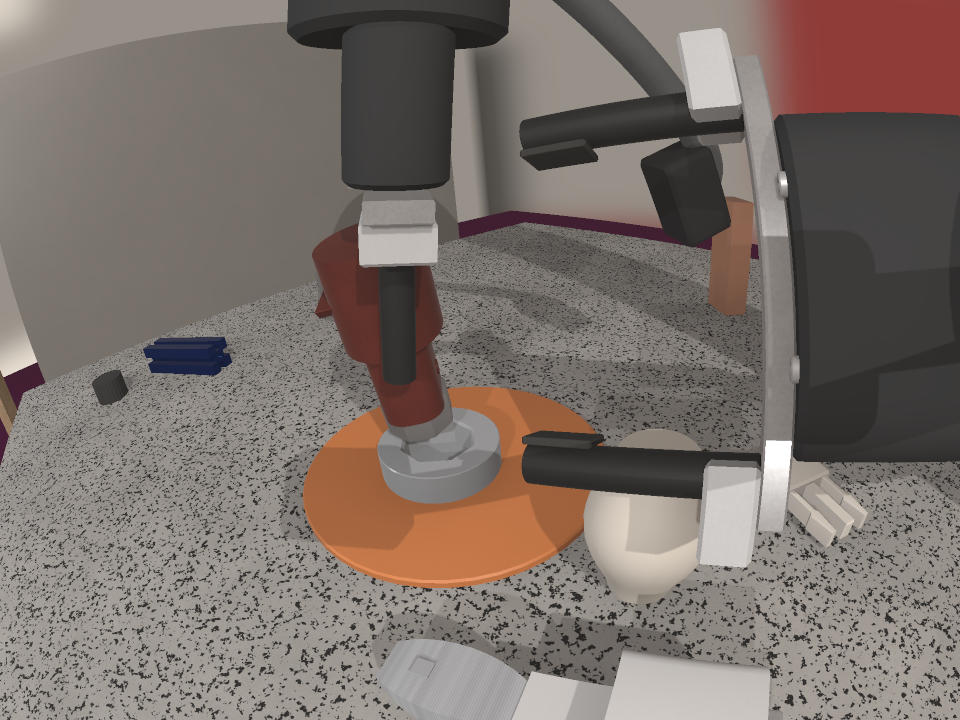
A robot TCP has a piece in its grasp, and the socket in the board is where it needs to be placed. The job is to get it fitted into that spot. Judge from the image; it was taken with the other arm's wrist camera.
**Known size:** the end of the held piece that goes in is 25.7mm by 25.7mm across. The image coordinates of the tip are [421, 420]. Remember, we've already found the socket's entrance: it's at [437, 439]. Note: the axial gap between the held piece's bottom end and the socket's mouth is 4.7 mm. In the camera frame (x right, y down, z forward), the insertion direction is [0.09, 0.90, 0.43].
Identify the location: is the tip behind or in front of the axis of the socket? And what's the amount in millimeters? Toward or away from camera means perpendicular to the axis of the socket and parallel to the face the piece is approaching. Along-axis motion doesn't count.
8.3 mm behind

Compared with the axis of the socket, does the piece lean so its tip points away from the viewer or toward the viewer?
Away

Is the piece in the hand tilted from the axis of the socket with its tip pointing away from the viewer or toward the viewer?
Away

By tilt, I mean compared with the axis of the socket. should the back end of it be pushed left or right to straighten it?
right

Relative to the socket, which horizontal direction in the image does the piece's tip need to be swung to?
Left

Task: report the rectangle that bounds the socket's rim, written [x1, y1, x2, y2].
[403, 420, 471, 460]

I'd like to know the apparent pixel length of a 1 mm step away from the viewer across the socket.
1.4

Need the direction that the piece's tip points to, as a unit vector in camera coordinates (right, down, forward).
[0.18, 0.82, 0.54]

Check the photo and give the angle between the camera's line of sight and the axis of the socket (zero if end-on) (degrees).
56

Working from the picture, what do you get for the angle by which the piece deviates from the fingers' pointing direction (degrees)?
14

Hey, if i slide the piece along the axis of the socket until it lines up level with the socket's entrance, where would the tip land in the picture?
[423, 429]

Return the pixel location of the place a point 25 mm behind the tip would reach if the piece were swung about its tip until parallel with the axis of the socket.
[412, 364]
